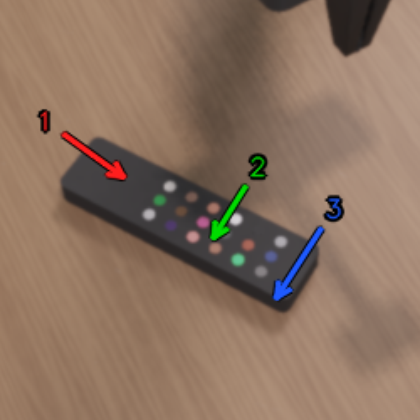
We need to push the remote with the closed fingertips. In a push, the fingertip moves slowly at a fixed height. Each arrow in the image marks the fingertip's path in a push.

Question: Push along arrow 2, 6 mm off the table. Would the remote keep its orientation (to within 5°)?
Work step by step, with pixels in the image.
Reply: The push goes from [245, 187] to [213, 237].
In the image, it goes mostly down.
The center of mass is at [187, 221].
The push's line passes right of the center of mass.
Pushing down, right of the center of mass, turns it clockwise.
Answer: No.
